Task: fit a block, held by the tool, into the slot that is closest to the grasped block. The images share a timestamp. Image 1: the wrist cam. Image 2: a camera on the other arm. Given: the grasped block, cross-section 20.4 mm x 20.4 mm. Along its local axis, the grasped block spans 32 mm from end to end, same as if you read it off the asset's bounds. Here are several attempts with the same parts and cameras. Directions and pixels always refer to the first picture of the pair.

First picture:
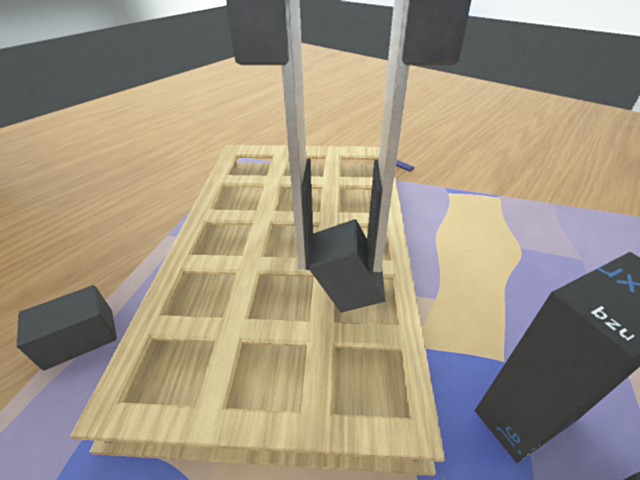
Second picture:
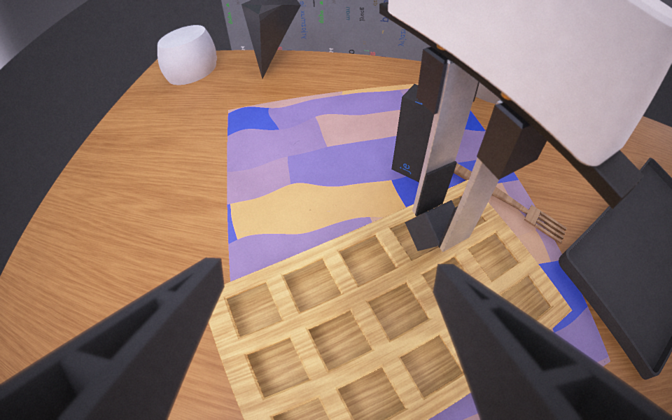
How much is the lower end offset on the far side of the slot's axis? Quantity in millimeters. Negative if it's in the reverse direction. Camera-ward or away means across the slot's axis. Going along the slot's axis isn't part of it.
-2
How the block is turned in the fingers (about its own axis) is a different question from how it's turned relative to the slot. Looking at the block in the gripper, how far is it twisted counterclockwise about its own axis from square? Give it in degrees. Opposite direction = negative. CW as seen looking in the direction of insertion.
0
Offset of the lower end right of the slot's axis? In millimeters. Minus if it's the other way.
-2
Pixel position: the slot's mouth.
(366, 297)
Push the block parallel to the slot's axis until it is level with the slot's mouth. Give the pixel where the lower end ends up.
(361, 299)
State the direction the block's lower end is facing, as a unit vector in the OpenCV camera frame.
[0.45, 0.68, 0.57]
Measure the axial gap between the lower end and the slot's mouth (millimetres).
7 mm

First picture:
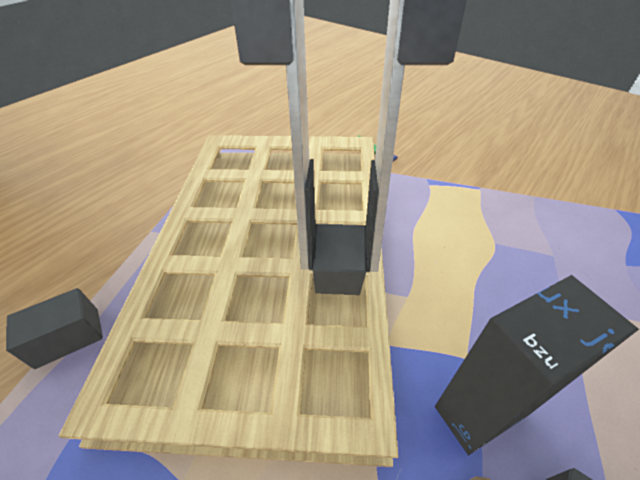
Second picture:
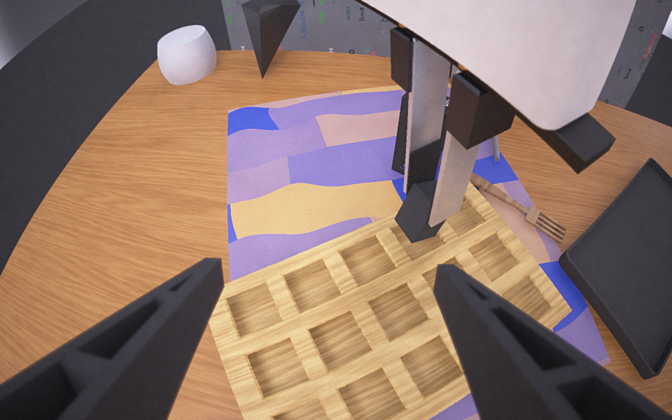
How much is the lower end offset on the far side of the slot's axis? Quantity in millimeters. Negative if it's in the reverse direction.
6
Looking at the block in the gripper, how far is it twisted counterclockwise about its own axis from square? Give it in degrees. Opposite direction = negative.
0
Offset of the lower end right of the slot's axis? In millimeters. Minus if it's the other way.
0
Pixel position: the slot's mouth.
(338, 298)
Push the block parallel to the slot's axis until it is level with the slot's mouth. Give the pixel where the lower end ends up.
(337, 288)
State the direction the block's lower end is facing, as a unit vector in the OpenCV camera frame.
[0.02, 0.42, 0.91]
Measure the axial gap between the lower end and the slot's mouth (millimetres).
12 mm

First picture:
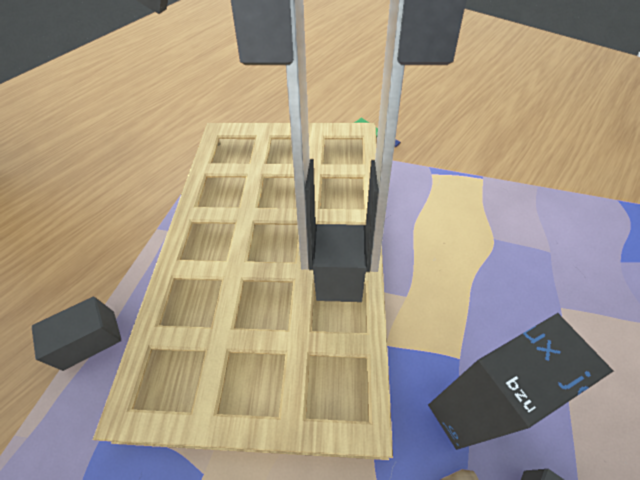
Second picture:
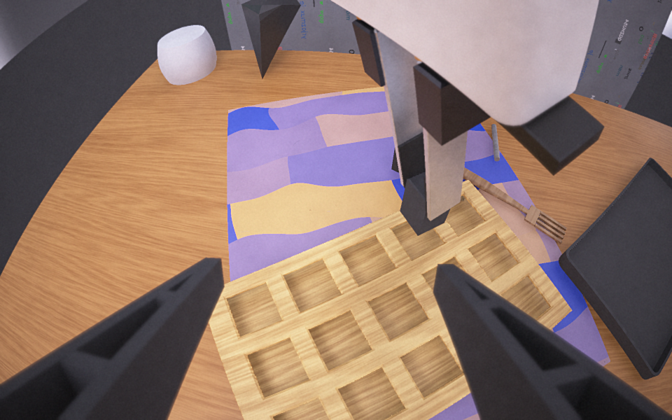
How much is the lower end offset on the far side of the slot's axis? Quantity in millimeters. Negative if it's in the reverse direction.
2
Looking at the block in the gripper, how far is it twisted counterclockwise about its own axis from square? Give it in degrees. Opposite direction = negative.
0
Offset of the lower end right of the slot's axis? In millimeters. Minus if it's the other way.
0
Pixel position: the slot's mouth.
(339, 305)
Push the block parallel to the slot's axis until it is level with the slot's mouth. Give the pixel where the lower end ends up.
(339, 301)
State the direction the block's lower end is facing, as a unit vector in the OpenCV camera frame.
[0.04, 0.57, 0.82]
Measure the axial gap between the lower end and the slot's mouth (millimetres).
21 mm

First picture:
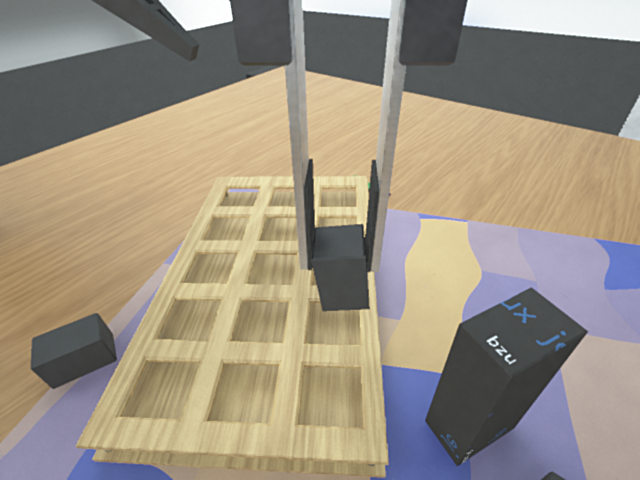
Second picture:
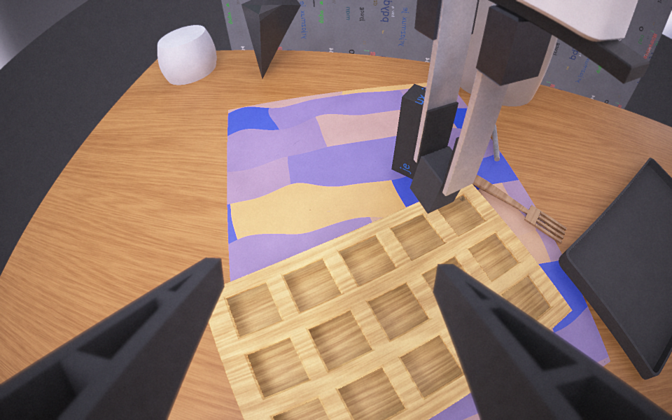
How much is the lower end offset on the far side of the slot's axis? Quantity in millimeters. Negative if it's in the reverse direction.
-8
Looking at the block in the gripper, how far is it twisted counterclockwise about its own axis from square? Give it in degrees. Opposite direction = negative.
0
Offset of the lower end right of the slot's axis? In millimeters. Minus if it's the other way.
6
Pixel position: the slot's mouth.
(334, 320)
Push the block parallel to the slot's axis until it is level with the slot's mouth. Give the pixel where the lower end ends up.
(345, 333)
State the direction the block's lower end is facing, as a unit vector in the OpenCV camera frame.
[0.15, 0.75, 0.64]
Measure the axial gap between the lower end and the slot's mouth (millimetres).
31 mm
